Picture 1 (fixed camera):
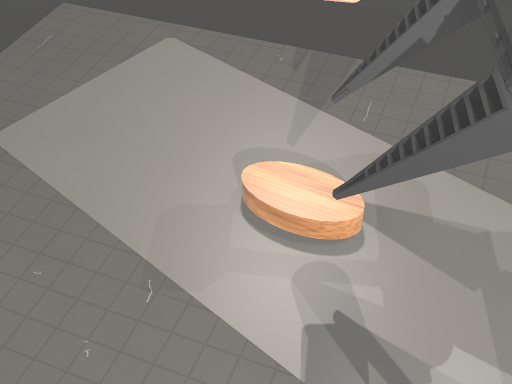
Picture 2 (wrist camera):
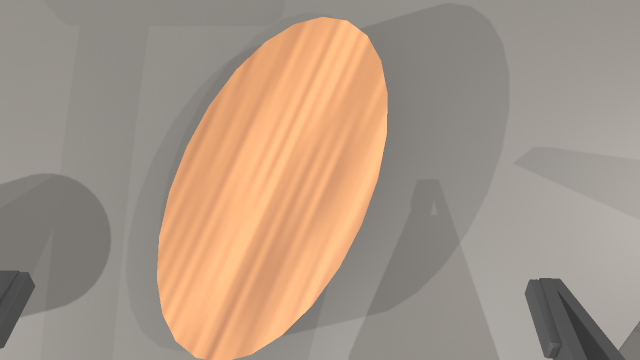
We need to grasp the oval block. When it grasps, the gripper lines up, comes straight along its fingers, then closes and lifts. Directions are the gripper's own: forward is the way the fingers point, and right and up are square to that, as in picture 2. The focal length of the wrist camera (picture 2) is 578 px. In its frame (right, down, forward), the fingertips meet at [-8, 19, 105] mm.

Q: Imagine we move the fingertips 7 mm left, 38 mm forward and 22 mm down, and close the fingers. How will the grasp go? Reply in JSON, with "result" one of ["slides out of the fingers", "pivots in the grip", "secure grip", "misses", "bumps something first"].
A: {"result": "secure grip"}

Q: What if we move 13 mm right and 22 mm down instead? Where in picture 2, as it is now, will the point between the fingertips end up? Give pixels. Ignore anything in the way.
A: [347, 352]

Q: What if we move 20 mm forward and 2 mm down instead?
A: [285, 214]

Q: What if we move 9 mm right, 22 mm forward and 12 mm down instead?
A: [327, 241]
